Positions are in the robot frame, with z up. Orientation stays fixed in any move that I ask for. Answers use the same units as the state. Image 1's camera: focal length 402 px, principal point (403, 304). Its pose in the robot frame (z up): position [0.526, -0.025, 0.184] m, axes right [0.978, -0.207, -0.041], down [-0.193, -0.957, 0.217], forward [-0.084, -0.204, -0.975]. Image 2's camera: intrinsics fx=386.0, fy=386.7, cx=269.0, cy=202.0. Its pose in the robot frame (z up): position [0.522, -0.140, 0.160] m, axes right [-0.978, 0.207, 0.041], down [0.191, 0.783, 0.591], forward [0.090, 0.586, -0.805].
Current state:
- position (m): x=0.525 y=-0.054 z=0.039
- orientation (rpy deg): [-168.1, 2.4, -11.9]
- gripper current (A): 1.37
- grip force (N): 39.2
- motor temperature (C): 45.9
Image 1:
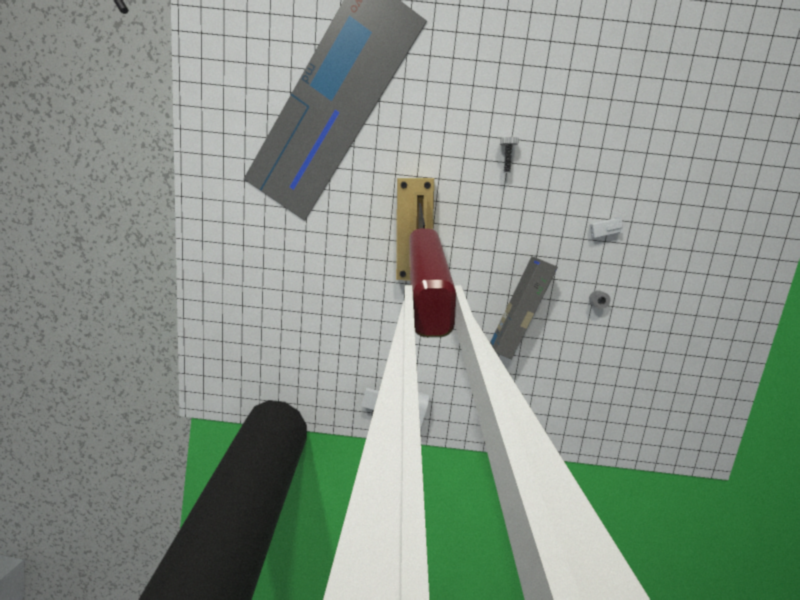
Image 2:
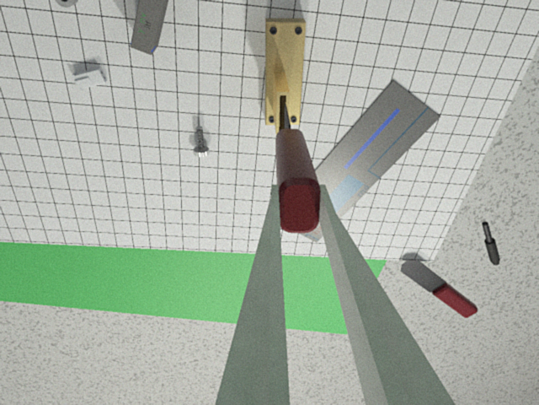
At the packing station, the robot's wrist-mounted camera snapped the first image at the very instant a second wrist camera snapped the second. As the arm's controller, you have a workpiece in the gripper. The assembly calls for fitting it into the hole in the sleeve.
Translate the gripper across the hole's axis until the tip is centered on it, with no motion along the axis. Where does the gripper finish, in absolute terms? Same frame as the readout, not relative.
x=0.526 y=-0.052 z=0.039
